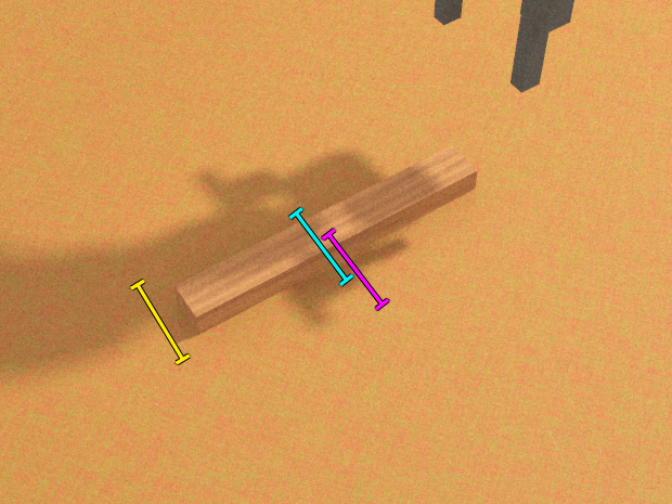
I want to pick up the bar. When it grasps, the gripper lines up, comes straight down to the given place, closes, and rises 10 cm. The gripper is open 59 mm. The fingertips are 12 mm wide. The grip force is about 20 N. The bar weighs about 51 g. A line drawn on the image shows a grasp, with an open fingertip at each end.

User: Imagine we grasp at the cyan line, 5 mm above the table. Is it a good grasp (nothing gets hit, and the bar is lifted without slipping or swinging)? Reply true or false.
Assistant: true
